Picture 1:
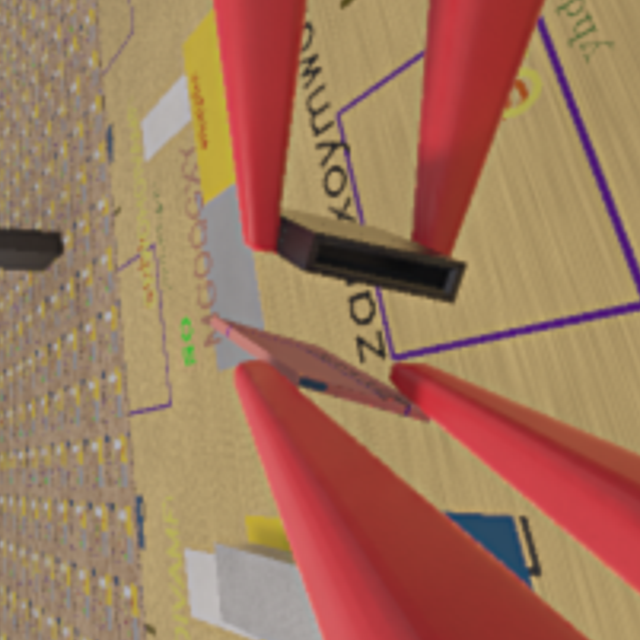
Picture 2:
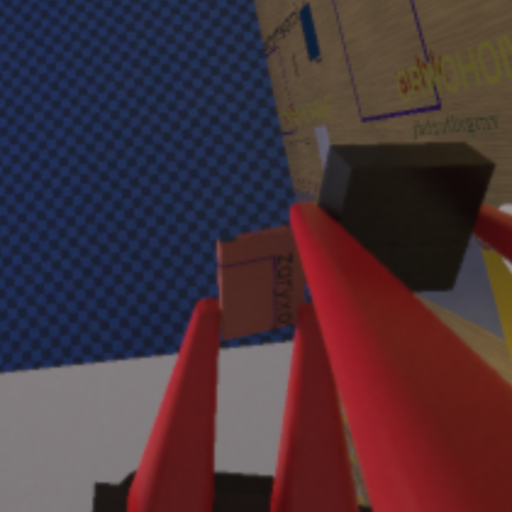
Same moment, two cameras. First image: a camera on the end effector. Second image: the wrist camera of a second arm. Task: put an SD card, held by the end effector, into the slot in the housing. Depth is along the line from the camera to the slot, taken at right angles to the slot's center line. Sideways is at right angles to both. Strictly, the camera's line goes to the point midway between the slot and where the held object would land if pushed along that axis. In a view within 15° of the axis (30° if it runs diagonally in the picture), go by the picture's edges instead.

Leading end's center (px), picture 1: (265, 335)
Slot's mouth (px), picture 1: (384, 267)
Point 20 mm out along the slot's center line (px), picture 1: (446, 298)
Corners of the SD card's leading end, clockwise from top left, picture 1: (213, 315), (319, 345), (316, 355), (209, 325)
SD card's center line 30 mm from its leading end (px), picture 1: (358, 394)
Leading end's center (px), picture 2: (261, 232)
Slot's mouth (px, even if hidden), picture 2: (376, 278)
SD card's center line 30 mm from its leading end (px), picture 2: (262, 323)
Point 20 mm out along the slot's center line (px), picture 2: (359, 342)
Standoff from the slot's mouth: 2 mm
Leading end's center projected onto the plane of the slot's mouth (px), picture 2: (262, 227)
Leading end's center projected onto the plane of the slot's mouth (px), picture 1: (262, 332)

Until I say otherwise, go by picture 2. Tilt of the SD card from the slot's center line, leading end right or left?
Left

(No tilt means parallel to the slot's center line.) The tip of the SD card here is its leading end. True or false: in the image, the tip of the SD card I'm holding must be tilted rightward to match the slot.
True

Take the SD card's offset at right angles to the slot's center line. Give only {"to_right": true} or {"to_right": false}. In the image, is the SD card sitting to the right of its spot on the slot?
{"to_right": false}

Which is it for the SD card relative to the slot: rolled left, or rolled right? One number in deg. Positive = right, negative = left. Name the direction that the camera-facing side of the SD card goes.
5

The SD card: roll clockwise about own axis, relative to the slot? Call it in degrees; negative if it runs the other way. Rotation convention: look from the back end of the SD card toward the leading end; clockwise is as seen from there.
5

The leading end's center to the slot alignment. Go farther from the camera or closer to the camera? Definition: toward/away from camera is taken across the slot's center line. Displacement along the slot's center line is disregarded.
Closer

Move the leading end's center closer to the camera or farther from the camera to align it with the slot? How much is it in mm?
Closer, 5 mm

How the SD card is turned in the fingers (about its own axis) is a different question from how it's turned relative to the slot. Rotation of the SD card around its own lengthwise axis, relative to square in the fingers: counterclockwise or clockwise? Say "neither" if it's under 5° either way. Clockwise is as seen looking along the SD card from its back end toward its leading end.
Clockwise

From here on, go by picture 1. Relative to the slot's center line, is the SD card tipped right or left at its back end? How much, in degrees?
Right, 8°

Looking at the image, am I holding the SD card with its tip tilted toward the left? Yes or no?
Yes
